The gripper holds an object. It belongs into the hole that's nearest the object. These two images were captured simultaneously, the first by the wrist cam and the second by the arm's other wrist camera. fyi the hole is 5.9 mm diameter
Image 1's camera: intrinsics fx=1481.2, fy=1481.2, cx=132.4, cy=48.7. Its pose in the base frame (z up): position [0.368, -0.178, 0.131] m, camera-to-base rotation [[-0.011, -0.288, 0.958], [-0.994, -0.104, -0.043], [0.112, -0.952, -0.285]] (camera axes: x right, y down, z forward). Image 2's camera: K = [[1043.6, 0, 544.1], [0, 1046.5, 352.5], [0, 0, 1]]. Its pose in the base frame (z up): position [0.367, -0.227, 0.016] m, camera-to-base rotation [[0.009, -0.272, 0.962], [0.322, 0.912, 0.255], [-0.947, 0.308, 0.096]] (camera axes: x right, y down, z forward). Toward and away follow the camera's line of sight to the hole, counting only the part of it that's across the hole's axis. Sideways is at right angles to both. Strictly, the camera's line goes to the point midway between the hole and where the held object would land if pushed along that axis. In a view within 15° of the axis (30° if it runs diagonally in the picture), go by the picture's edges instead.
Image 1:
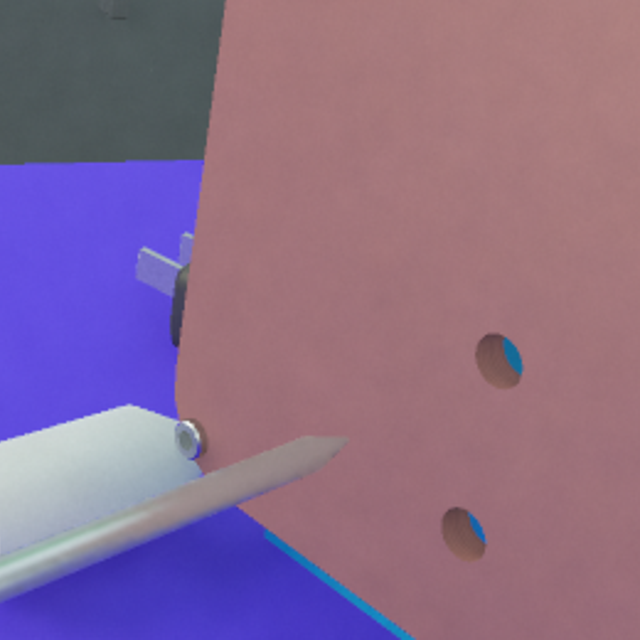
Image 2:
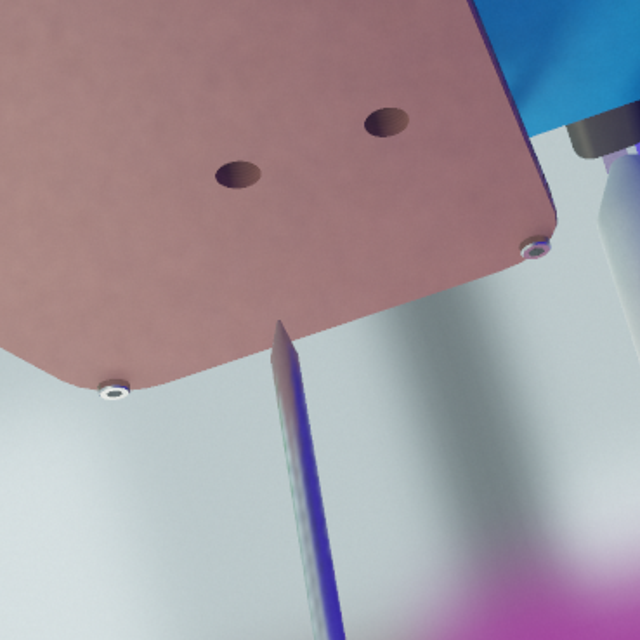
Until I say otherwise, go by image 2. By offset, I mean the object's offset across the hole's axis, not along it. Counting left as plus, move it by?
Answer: 2 mm
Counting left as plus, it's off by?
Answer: -2 mm
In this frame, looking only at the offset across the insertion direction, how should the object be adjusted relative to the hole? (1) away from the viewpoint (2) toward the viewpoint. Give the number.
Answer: 1
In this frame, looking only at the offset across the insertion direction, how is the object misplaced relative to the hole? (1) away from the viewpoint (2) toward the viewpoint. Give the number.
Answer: 2
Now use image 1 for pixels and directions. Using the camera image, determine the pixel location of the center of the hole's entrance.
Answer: (498, 361)
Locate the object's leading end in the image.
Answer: (347, 439)
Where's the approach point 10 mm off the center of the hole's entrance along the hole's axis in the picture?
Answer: (438, 384)
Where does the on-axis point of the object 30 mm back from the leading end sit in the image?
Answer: (102, 537)
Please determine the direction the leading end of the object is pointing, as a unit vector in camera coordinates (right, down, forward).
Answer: [0.76, -0.10, 0.64]
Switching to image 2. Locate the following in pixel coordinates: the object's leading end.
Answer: (278, 320)
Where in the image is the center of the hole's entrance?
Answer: (238, 175)
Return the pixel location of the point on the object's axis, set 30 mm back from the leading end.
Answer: (316, 554)
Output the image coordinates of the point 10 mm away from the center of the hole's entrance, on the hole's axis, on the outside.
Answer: (248, 238)
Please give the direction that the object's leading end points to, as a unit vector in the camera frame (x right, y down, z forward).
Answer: [-0.24, -0.88, 0.41]
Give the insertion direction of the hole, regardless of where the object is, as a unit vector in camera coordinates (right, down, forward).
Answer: [-0.24, -0.88, 0.41]
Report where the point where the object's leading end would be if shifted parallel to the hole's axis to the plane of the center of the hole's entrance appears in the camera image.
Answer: (254, 169)
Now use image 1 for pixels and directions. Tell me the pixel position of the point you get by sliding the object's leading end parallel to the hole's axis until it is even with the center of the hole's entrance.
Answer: (494, 380)
